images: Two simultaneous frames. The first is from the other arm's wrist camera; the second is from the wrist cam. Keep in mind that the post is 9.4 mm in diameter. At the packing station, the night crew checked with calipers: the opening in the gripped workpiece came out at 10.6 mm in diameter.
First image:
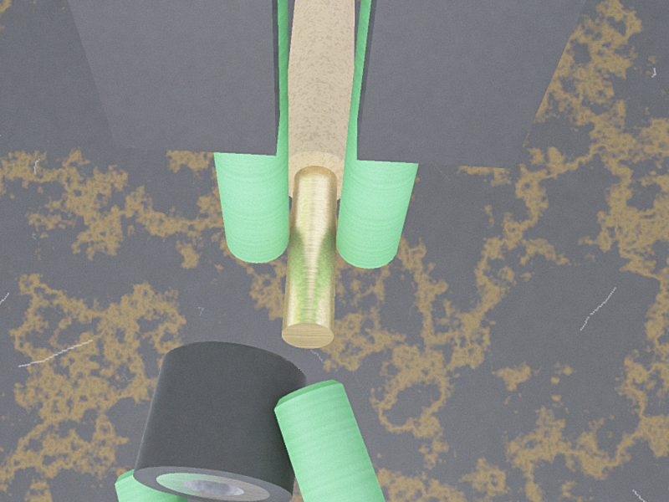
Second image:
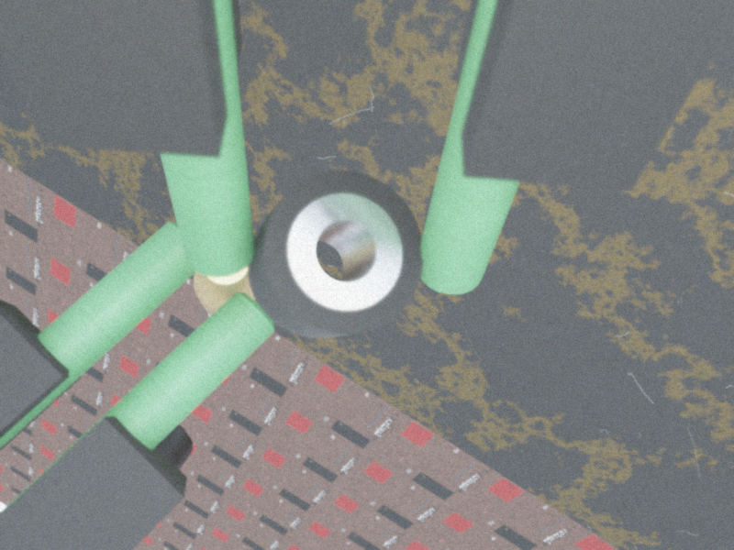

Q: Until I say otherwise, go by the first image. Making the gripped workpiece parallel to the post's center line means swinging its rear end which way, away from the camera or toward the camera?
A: Toward
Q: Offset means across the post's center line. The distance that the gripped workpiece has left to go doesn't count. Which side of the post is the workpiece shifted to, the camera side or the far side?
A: The far side, 12.6 mm.
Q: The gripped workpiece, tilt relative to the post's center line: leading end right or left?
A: Right
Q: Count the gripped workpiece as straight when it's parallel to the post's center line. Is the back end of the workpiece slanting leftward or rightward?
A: It slants leftward.
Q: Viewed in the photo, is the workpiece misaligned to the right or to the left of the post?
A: Left
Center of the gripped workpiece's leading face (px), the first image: (235, 370)
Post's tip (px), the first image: (307, 336)
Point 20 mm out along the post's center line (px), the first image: (302, 445)
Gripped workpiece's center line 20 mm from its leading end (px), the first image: (215, 477)
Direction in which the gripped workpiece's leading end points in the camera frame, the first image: [0.10, -0.84, 0.53]
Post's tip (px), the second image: (225, 260)
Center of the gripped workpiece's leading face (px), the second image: (317, 267)
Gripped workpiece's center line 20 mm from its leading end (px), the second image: (343, 252)
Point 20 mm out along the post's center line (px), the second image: (223, 244)
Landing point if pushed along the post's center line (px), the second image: (316, 268)
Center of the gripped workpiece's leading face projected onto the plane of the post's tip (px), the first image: (236, 362)
